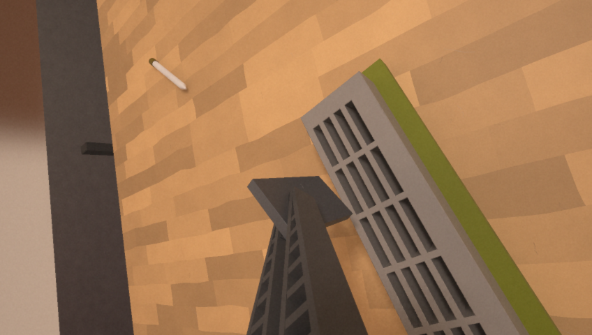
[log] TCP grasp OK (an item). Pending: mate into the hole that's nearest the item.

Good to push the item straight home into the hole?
Not yet. Roll the item 17 degrees clockwise, as seen from its tail end. Shift the item 2.0 mm up in the image and 2.1 mm towards the camera. Then slide it straight in.
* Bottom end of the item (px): (332, 196)
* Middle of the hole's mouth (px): (348, 191)
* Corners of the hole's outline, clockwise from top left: (334, 172), (341, 168), (363, 211), (356, 214)
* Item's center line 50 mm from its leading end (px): (284, 205)
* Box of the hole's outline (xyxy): [334, 168, 363, 214]
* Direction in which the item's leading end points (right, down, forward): [0.57, 0.00, 0.82]
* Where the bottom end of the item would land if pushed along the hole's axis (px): (346, 194)
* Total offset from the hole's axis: 2.9 mm
